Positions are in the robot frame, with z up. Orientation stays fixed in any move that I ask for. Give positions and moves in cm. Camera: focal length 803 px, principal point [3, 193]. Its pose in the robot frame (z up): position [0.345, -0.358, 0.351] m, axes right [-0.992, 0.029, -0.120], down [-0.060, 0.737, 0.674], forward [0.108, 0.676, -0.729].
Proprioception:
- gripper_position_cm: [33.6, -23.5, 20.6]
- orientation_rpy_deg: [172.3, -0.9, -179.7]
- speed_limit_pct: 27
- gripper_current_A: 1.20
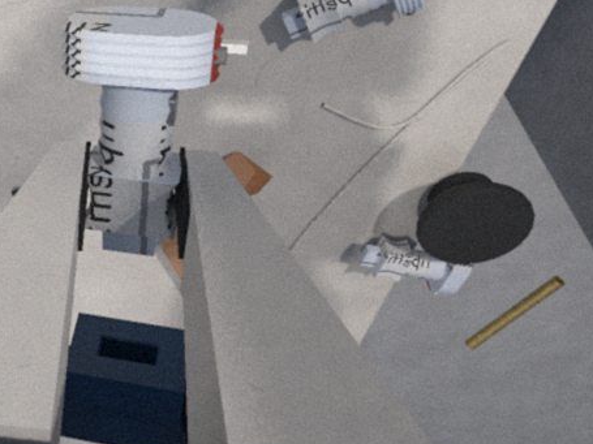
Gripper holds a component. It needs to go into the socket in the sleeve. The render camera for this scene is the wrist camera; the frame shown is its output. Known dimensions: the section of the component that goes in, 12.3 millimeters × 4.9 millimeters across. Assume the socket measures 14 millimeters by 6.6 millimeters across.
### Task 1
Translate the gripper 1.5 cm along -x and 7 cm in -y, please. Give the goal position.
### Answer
[32.1, -30.5, 20.6]

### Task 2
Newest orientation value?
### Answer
[172.3, -0.9, -179.7]
